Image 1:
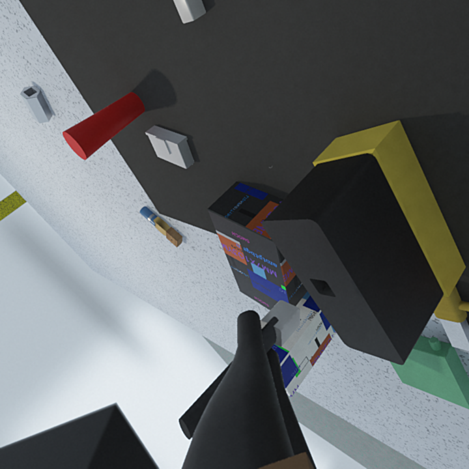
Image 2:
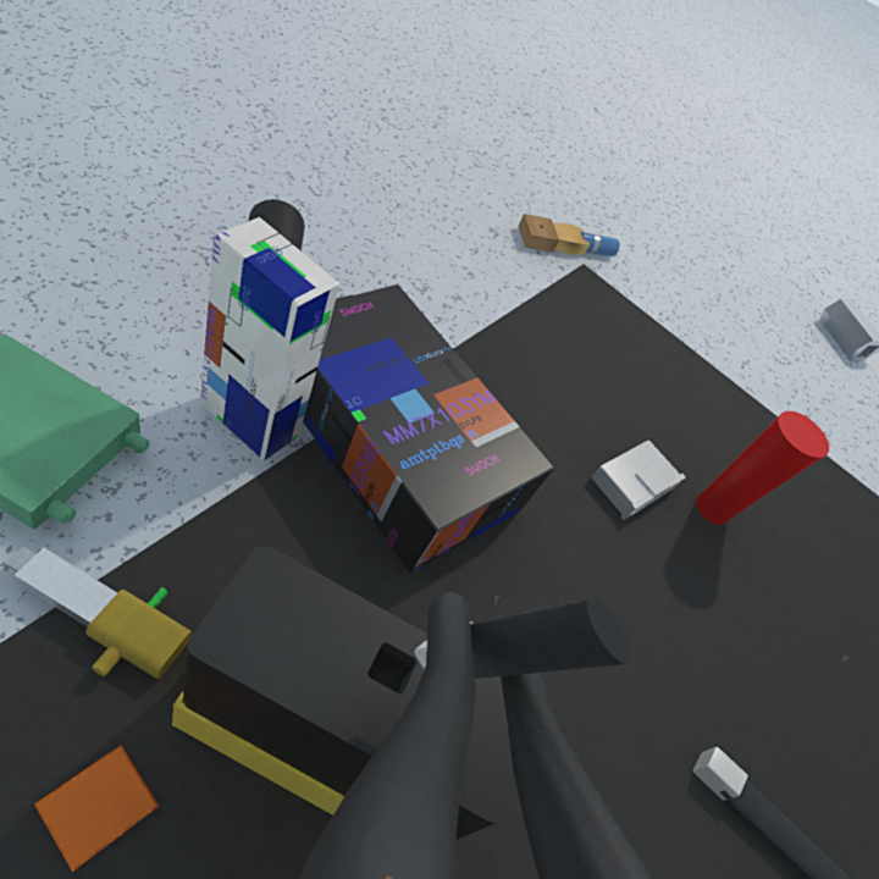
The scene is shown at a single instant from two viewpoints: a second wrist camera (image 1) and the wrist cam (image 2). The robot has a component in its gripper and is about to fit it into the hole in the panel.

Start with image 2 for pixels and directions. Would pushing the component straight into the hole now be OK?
Not yet. Tilt the component's tail end 7° left and 15° up in the image, pivoting on its leading end. Roll it 25° counterclockwise, as seen from its tail end. Shift the component 4.8 mm left and 3.2 mm up in the image. Then push it straight in.

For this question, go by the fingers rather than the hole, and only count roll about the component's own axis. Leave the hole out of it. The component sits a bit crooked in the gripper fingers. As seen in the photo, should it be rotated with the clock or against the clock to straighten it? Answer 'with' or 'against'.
against

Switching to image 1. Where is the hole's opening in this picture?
(322, 287)

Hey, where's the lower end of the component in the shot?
(290, 312)

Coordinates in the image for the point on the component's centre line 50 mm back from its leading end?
(188, 424)

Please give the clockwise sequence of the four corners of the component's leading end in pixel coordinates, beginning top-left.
(280, 299), (300, 308), (300, 324), (281, 315)

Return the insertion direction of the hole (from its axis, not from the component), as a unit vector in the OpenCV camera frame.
[0.64, -0.66, 0.39]

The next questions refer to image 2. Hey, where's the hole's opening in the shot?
(392, 667)

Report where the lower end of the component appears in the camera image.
(439, 657)

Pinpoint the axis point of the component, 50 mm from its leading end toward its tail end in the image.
(601, 632)

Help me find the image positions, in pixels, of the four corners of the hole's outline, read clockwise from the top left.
(383, 640), (418, 660), (402, 695), (365, 675)

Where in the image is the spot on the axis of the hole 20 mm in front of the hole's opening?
(420, 632)

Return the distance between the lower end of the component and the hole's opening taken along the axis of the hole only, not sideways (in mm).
17.3 mm

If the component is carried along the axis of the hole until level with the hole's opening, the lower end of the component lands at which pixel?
(414, 684)

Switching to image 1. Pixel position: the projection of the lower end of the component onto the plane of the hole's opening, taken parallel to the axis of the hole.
(317, 277)

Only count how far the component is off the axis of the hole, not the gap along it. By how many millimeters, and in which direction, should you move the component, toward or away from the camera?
4.4 mm away from the camera

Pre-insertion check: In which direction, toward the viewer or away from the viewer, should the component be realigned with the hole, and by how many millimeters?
Away from the viewer, 4.4 mm
